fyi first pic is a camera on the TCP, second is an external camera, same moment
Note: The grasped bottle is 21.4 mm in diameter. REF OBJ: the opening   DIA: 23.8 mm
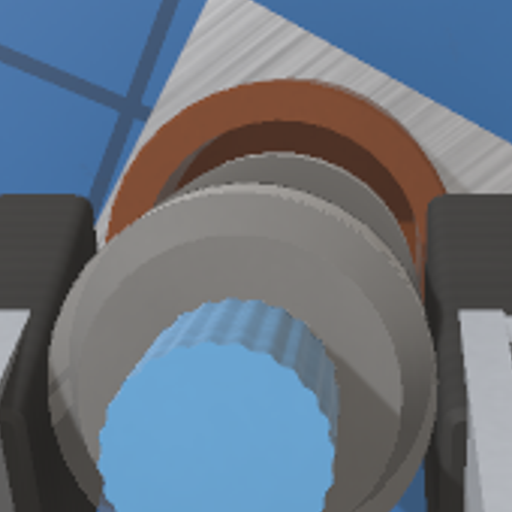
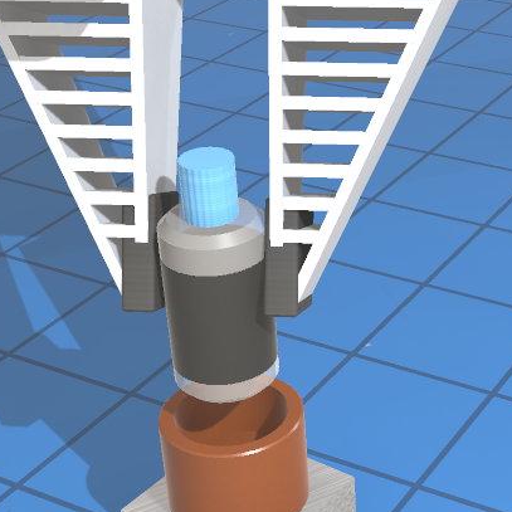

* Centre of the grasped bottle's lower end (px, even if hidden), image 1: [280, 286]
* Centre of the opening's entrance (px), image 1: [282, 262]
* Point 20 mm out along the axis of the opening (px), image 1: [266, 301]
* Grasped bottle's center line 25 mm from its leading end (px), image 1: [257, 348]
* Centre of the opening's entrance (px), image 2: [231, 411]
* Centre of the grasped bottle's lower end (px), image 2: [227, 378]
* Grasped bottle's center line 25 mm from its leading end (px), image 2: [217, 273]
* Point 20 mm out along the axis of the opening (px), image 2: [223, 330]
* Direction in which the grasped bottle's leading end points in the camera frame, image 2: [0.01, 0.88, 0.48]
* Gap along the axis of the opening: 7.7 mm
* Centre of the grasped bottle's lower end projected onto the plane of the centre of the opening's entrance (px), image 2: [230, 409]
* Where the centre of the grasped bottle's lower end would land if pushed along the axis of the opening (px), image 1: [286, 272]

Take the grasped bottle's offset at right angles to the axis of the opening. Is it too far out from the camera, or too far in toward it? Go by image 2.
Too far out from the camera, 0.9 mm.

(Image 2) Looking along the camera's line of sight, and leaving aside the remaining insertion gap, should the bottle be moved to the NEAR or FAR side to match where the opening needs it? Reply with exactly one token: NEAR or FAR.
NEAR

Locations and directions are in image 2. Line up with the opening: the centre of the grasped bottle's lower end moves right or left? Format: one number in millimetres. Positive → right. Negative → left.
0.0
